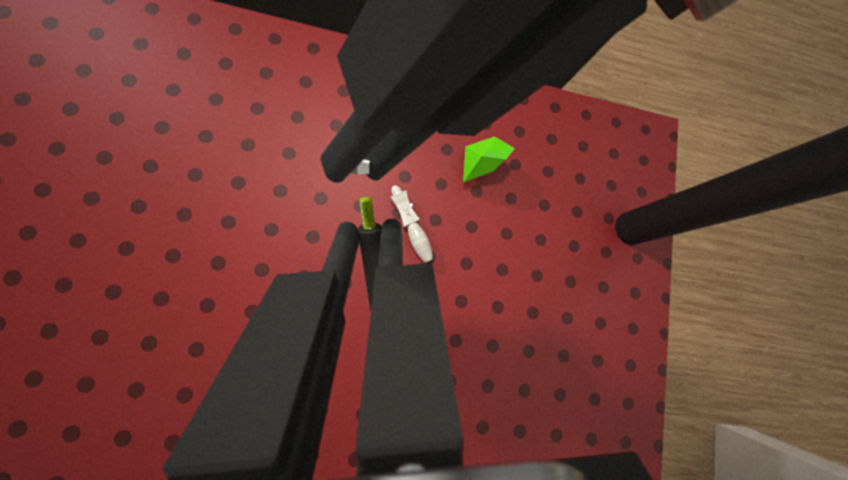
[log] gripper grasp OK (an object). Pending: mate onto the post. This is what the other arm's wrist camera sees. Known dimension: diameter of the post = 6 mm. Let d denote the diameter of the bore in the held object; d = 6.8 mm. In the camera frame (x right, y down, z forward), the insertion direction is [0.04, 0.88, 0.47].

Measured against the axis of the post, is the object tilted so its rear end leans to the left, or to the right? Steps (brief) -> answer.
Leading end at [358, 172]
10 mm back along its center line: [358, 149]
If it were straight, that would be at [354, 150]
The difference has a component of 3.7 px to the right
At about 2.31 px/mm, that's 3.7 / 2.31 = 1.6 mm
Its rear end leans asin(1.6 / 10) = 9° that way, so its leading end points to the left
Answer: right

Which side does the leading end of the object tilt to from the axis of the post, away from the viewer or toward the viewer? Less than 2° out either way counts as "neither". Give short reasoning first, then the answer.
If it were straight, the object would be seen about 75° from end-on
It's seen about 81° from end-on
Its rear end leans 81 - 75 = 6° away from the viewer, so its leading end points toward the viewer
Answer: toward

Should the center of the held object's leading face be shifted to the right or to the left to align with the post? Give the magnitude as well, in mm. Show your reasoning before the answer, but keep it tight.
Leading end at [358, 172], post at [365, 199]
Gap along the axis ≈ 12.8 mm
Pushed straight on, it lands at [361, 199]
Its miss has a component of 3.9 px to the left
Scale that way ≈ 2.15 px/mm
Offset = 3.9 / 2.15 = 1.8 mm
Answer: 1.8 mm right
